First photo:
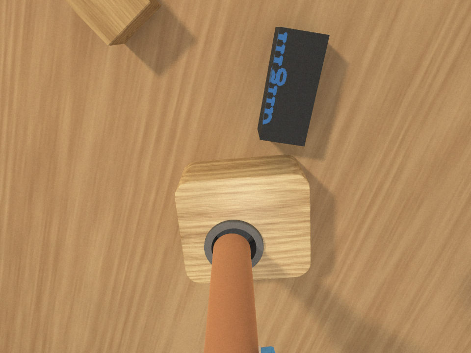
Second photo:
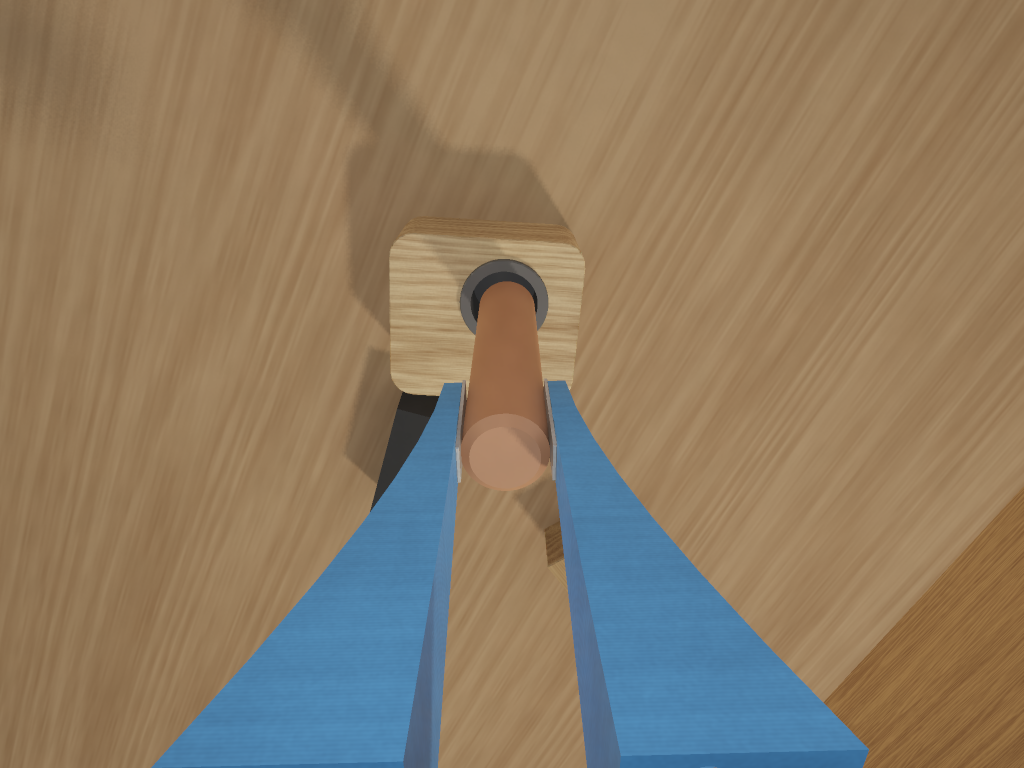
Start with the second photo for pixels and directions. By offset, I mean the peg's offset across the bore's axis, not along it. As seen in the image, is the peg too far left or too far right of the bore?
Too far right
